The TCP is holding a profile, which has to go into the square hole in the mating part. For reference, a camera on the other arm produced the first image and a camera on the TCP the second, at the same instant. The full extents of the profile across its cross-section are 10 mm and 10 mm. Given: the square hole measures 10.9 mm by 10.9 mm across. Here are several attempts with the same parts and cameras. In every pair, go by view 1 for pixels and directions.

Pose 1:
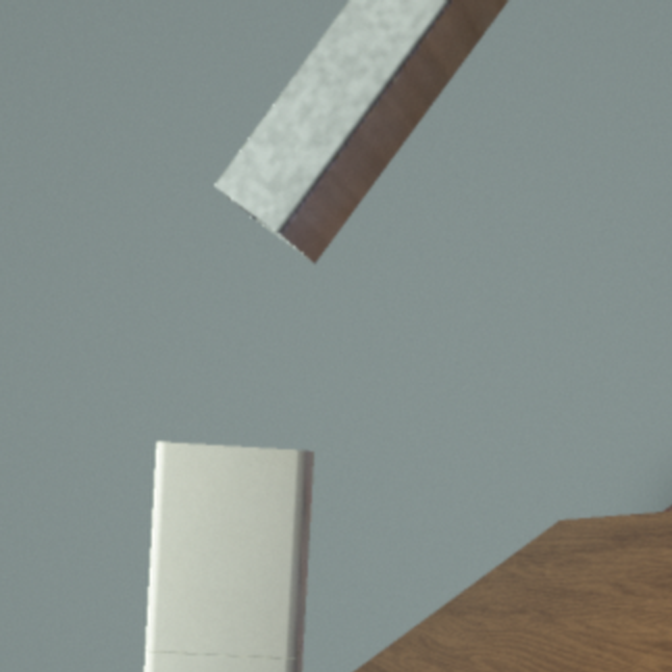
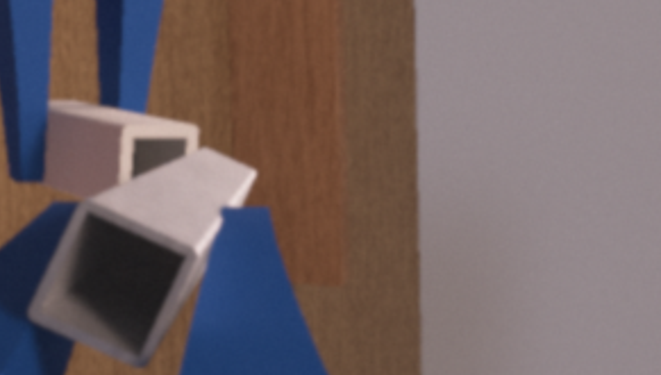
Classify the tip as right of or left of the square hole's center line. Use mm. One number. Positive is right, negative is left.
1.4
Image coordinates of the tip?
(265, 225)
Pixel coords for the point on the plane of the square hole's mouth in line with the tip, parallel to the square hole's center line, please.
(253, 448)
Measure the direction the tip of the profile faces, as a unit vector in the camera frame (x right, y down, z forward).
[-0.60, 0.80, 0.05]

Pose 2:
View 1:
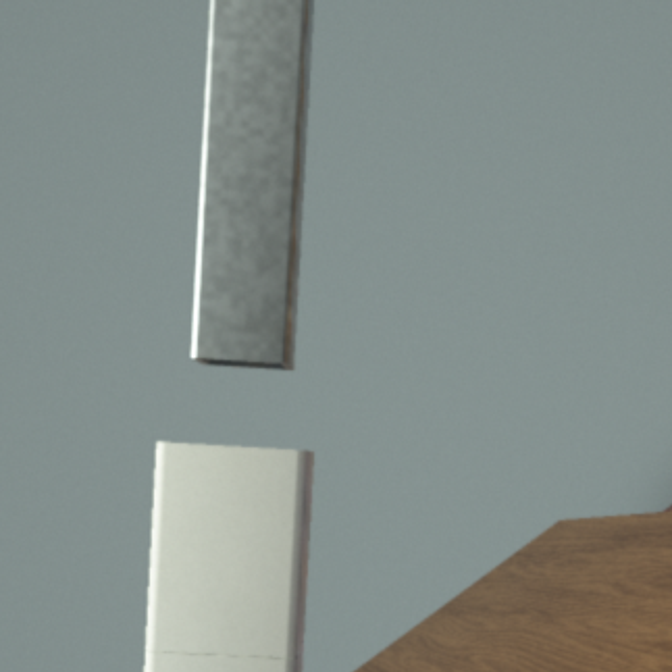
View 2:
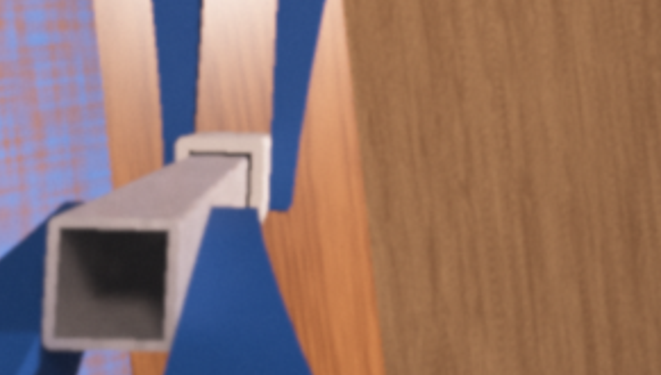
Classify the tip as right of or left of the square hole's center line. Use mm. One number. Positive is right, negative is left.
0.0
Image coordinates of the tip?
(244, 364)
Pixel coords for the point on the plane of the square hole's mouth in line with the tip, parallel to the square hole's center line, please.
(239, 447)
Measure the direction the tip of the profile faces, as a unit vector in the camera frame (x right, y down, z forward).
[-0.06, 1.00, 0.02]

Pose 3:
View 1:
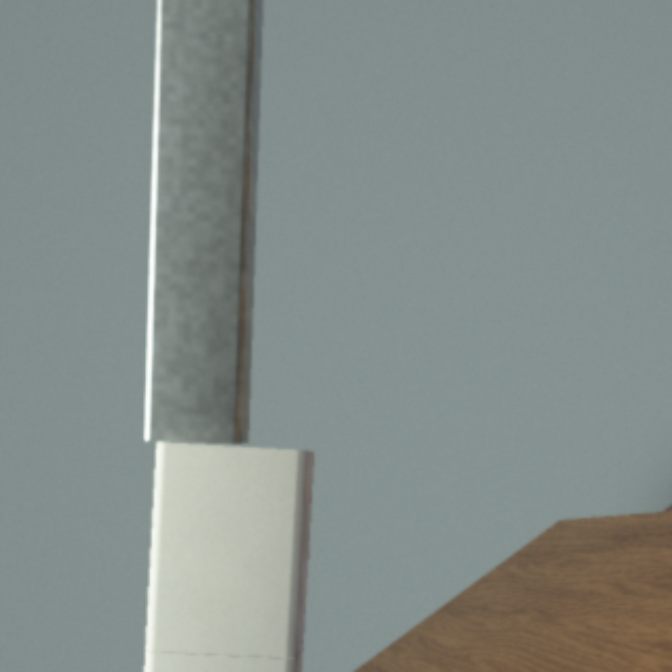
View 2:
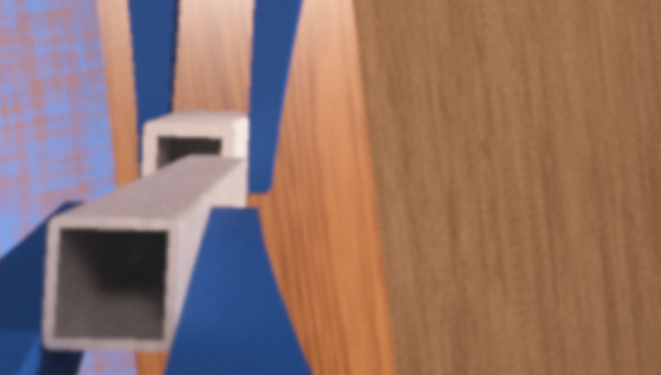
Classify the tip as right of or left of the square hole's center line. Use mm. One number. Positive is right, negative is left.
-4.4
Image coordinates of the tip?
(198, 441)
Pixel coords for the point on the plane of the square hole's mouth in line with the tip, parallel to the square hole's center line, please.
(198, 444)
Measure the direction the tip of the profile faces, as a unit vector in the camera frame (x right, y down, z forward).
[-0.04, 1.00, 0.06]
